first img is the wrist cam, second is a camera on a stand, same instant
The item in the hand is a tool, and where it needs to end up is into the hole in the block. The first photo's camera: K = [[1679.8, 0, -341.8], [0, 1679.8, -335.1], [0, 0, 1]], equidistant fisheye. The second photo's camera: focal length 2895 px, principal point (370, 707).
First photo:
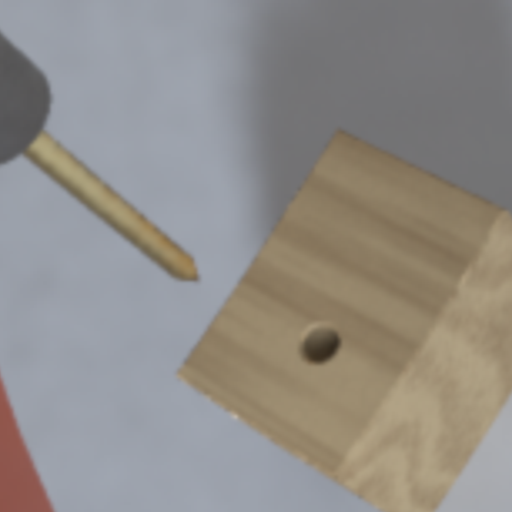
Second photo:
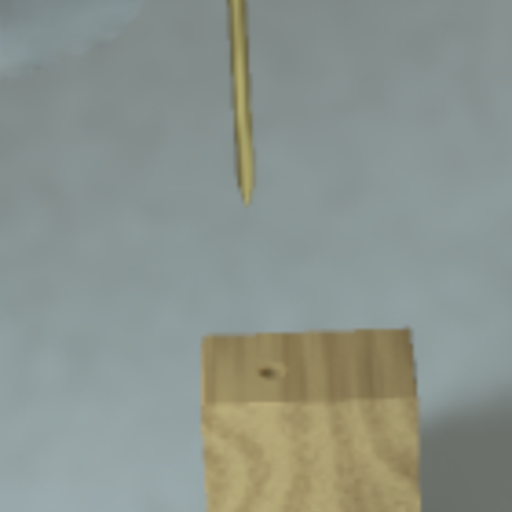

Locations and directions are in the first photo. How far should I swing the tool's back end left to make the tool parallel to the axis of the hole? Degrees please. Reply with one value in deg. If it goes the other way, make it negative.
0.0
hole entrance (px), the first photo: (319, 343)
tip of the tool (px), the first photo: (197, 280)
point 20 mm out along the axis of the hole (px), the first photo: (255, 286)
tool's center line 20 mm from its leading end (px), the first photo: (110, 207)
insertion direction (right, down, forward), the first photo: [0.61, 0.58, 0.54]
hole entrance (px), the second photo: (273, 370)
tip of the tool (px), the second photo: (247, 206)
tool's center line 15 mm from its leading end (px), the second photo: (242, 112)
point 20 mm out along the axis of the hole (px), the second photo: (267, 251)
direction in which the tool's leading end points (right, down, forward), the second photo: [0.02, 0.82, 0.57]
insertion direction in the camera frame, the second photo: [0.02, 0.82, 0.57]
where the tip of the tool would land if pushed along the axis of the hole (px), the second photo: (255, 364)
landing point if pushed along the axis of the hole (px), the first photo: (288, 355)
